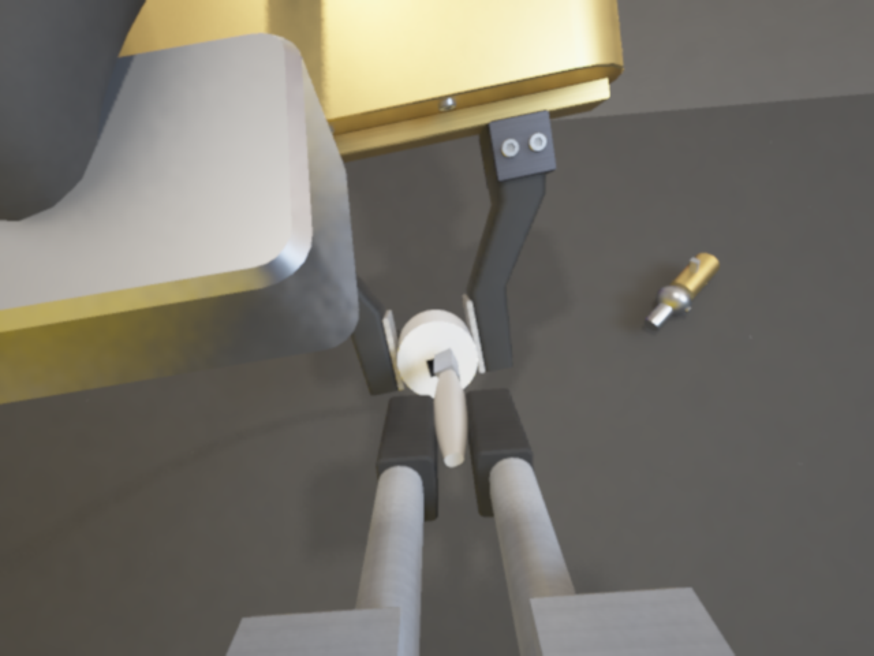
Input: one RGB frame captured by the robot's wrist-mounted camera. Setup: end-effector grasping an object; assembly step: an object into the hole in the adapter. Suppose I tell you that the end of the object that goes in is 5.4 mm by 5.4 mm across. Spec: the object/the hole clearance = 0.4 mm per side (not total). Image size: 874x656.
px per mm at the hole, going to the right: 3.2
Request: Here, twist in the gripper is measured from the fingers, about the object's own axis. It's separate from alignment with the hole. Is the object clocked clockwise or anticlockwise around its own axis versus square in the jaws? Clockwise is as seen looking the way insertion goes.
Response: anticlockwise
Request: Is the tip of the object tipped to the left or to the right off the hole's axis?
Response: right
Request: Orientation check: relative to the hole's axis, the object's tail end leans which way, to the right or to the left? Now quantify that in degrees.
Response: left, 3°
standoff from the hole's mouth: 4.2 mm
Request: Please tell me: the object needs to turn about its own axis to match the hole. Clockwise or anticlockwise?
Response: clockwise
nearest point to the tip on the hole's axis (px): [438, 371]
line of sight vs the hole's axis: 20°
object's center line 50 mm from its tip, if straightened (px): [464, 441]
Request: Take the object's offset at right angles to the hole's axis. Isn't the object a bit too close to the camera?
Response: Yes
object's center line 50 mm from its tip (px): [453, 450]
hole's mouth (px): [437, 366]
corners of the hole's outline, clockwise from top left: [425, 360], [444, 355], [449, 373], [430, 378]
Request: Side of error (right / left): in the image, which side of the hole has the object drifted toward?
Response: Right
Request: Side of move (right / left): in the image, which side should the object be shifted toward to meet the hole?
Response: Left
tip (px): [446, 358]
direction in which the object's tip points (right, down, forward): [-0.01, -0.30, 0.95]
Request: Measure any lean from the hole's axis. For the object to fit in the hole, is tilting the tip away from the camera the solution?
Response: Yes
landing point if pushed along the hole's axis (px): [445, 353]
